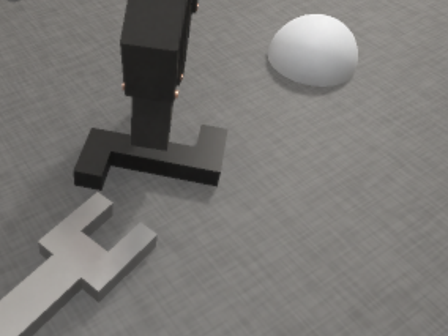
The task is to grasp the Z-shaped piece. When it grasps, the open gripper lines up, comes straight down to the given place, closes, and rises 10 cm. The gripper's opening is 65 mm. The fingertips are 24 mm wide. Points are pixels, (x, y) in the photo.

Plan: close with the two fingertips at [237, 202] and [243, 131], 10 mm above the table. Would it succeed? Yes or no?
No
